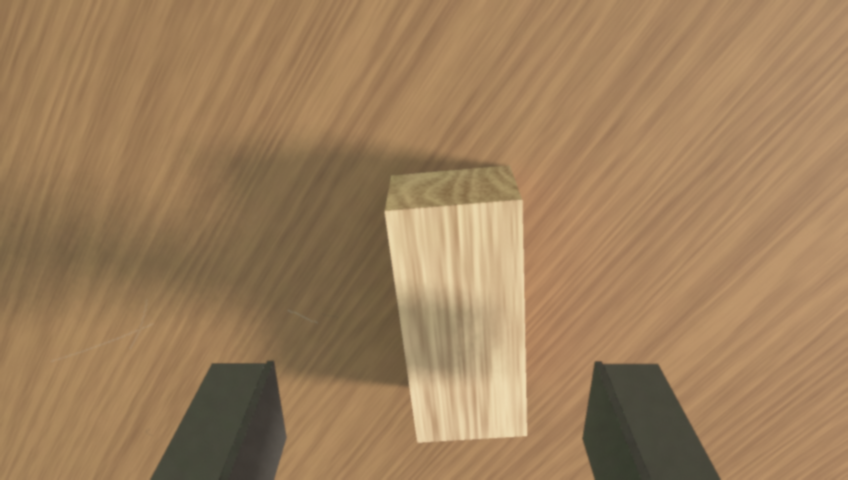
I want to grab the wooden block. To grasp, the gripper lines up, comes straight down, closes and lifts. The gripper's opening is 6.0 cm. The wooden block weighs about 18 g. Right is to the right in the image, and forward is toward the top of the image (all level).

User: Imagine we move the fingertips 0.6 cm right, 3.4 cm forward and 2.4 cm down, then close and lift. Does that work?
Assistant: Yes.

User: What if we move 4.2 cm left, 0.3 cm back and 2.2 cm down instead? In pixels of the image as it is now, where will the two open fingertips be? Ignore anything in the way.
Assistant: (124, 343) and (380, 343)

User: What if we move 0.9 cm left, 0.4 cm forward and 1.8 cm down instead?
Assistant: (258, 326) and (529, 326)

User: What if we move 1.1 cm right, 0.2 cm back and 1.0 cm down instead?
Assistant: (346, 373) and (629, 374)
